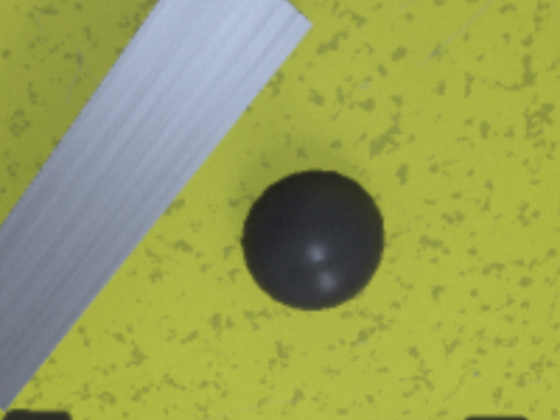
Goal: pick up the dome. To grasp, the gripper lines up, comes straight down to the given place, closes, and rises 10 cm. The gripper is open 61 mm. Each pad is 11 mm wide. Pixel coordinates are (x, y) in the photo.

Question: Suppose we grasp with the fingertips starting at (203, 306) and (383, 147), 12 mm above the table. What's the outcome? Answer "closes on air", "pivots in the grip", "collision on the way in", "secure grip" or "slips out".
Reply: slips out
